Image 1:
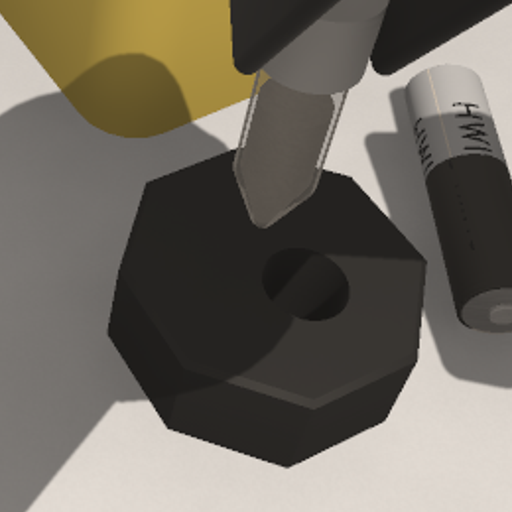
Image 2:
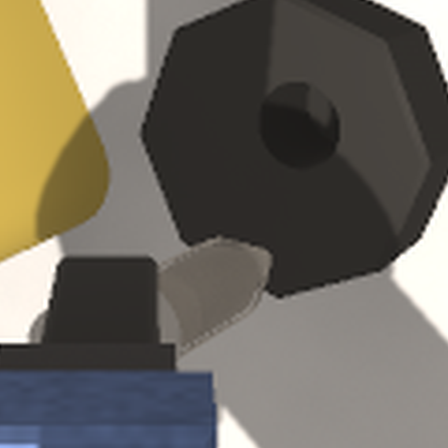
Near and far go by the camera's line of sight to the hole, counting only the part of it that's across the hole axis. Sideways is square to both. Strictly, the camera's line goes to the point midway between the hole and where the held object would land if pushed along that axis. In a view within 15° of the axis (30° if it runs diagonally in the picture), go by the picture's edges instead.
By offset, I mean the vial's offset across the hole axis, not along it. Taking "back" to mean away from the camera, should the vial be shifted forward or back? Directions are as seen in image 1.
back
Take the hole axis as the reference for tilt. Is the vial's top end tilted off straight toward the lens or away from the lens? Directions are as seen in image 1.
Away from the lens, 2 degrees.
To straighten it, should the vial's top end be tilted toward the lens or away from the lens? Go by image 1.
Toward the lens, 2 degrees.
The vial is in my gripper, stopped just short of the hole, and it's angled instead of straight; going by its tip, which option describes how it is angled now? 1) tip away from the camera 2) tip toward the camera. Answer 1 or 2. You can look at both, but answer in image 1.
2
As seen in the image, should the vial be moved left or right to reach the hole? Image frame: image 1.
Right
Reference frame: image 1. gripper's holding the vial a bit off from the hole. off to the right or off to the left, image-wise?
to the left
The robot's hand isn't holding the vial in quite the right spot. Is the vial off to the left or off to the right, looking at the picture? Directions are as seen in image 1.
It's off to the left.
